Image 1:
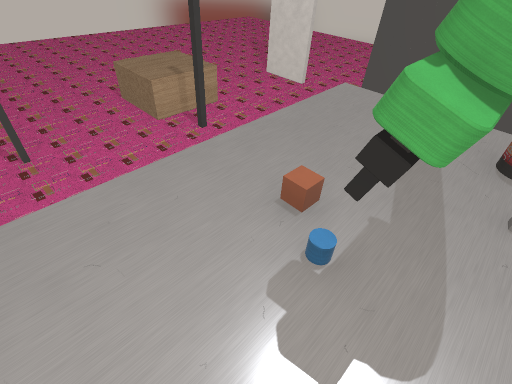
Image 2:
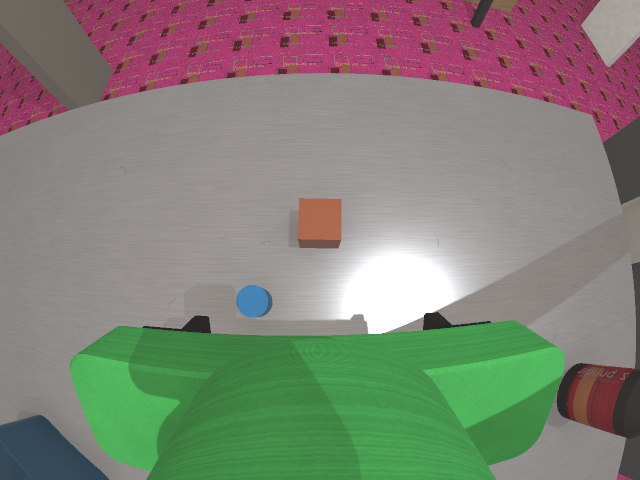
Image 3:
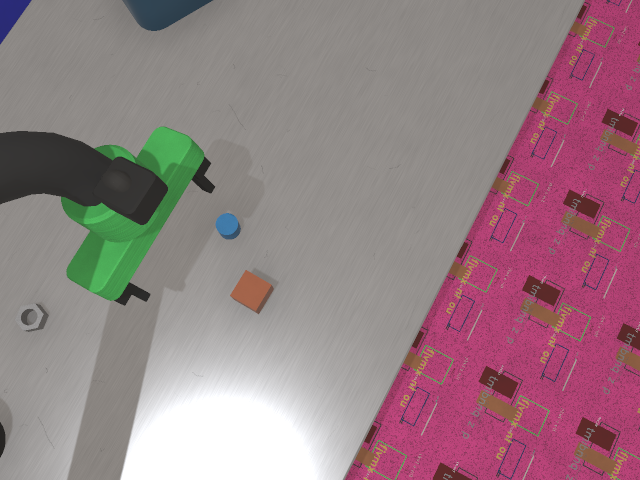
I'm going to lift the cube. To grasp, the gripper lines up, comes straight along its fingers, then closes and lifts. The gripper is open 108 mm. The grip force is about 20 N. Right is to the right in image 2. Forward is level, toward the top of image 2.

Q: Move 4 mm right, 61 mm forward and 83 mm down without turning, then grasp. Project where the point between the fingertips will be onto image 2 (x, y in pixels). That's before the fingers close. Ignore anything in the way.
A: (322, 243)

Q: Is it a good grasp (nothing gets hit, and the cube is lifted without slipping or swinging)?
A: Yes.

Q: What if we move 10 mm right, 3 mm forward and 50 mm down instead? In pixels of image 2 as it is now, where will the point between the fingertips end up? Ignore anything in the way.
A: (332, 319)

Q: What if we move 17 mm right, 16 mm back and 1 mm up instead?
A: (351, 358)

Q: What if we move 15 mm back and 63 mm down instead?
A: (316, 343)

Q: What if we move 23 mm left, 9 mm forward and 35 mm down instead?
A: (279, 310)

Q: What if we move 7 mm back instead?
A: (316, 341)

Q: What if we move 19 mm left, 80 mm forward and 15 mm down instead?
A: (285, 187)

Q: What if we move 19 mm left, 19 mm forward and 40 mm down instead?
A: (286, 294)
